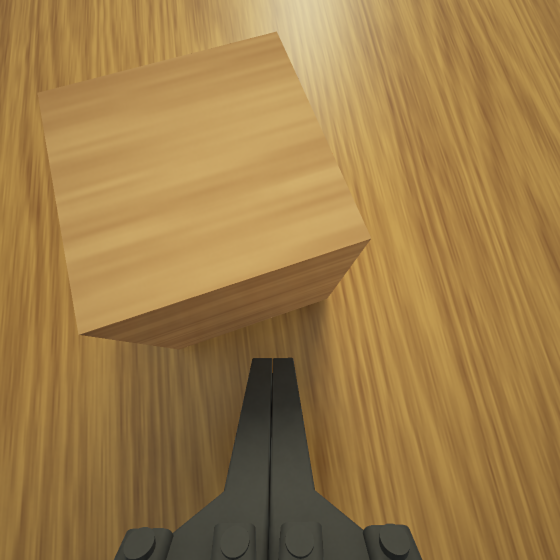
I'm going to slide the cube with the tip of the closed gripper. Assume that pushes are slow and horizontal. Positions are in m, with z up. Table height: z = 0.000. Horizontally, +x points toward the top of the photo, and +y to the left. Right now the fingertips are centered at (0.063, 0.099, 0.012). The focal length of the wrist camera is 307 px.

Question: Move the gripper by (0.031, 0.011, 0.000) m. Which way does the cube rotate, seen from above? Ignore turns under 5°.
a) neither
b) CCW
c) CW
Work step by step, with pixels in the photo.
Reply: The push goes from (273, 383) to (244, 297).
In the photo, it goes mostly up.
The center of mass is at (218, 221). Projected to the push's height, it's at (228, 243).
The push's line passes through the center of mass.
Pushing up, through the center of mass, slides it with almost no turn.
Answer: a

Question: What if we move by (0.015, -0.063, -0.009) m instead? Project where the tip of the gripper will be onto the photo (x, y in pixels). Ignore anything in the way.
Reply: (435, 341)
